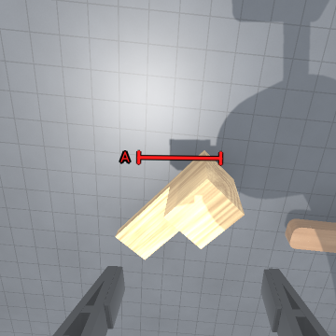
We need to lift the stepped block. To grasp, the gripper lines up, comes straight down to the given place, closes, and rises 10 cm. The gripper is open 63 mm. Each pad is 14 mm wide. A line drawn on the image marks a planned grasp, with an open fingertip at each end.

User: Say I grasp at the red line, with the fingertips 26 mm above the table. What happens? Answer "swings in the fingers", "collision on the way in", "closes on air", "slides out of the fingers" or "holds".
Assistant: slides out of the fingers
